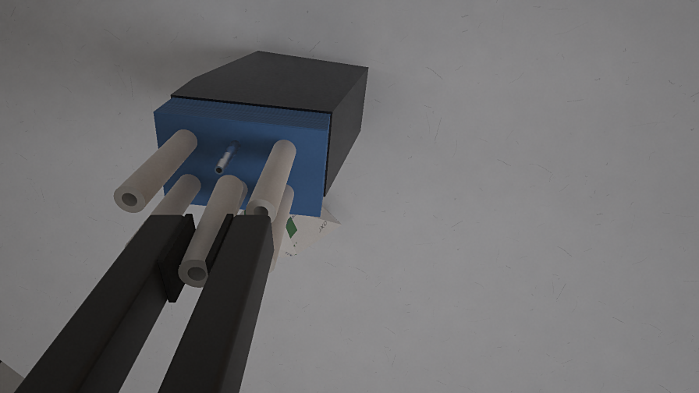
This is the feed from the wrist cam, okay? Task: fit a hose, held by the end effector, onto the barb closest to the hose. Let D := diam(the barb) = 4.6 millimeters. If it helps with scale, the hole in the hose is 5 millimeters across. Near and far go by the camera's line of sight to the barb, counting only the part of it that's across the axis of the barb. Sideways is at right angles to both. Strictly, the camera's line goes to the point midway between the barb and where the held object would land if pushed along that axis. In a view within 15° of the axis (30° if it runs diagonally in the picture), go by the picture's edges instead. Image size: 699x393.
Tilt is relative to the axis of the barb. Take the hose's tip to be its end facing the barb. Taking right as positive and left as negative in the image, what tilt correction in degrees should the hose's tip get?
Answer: 4°

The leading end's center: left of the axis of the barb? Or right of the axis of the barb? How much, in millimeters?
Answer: right, 7 mm

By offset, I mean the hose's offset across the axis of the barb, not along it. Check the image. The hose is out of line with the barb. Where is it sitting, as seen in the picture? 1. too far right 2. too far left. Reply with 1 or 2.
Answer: 1

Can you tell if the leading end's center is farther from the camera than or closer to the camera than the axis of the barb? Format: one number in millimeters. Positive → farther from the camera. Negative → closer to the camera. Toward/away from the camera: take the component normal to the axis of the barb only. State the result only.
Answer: 3
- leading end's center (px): (230, 186)
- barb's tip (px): (219, 170)
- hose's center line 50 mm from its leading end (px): (198, 269)
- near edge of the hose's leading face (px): (236, 176)
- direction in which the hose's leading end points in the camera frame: [-0.06, -0.50, 0.87]
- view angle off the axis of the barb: 31°
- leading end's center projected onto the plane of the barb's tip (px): (231, 184)
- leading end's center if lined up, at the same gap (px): (217, 172)
